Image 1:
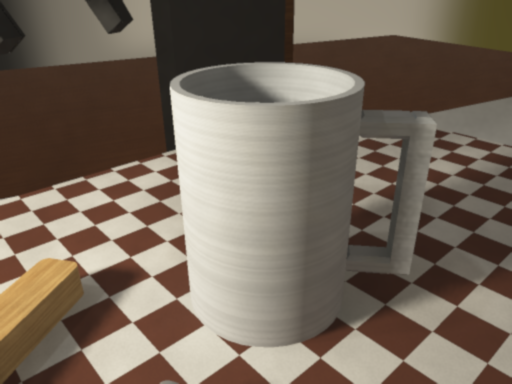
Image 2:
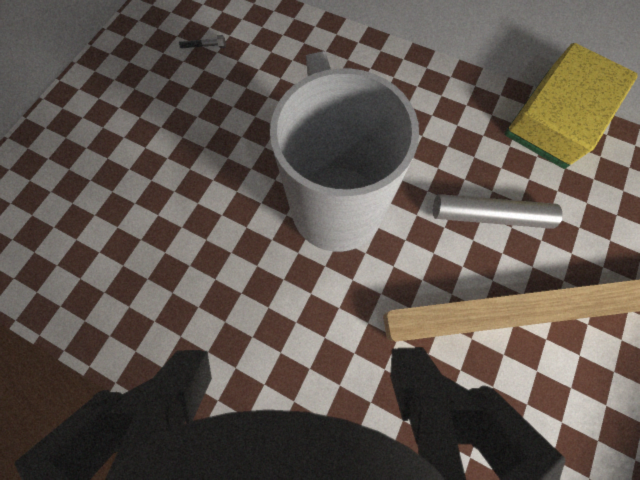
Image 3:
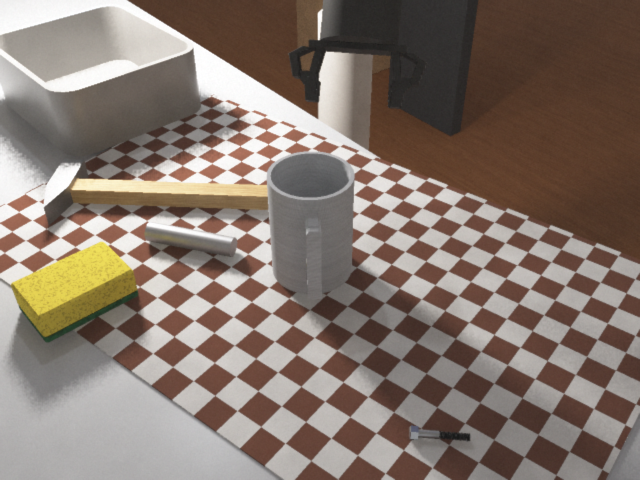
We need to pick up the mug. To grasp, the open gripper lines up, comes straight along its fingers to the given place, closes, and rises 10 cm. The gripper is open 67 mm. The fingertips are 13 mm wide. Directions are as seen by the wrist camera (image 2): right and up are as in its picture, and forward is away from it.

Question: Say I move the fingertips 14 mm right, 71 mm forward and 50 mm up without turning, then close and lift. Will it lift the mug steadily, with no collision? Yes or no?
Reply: No
